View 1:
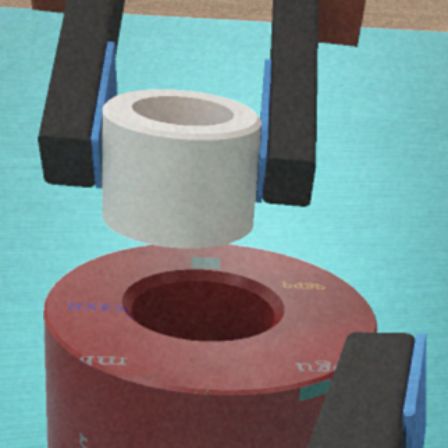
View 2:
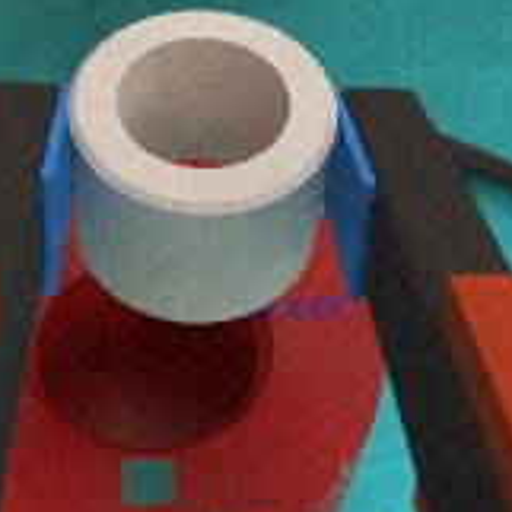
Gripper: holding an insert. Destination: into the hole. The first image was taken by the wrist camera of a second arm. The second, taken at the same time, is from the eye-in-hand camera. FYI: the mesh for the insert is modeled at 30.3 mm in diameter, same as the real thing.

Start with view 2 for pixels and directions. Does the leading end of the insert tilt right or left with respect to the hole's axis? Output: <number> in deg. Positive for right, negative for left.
0
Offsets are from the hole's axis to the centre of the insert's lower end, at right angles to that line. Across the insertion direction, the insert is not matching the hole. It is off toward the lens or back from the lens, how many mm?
Back from the lens, 5.1 mm.
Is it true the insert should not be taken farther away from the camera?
Yes
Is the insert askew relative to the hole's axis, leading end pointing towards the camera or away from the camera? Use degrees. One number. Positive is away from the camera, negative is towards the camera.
0
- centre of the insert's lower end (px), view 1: [179, 218]
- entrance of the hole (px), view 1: [204, 303]
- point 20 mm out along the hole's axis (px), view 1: [209, 217]
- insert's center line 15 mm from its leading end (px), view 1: [182, 147]
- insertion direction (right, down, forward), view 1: [-0.14, 0.87, 0.48]
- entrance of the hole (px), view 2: [146, 340]
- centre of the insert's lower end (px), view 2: [195, 219]
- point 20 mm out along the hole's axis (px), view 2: [148, 257]
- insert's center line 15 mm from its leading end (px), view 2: [200, 142]
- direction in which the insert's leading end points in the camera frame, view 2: [0.04, 0.66, 0.75]
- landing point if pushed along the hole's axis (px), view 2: [189, 310]
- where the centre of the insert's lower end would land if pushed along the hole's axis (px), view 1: [175, 311]
